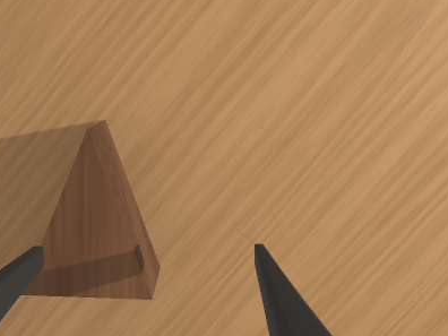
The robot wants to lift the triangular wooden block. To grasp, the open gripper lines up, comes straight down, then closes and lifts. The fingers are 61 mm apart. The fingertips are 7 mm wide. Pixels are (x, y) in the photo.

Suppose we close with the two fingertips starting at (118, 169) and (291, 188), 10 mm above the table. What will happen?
A finger hits the triangular wooden block on the way in.
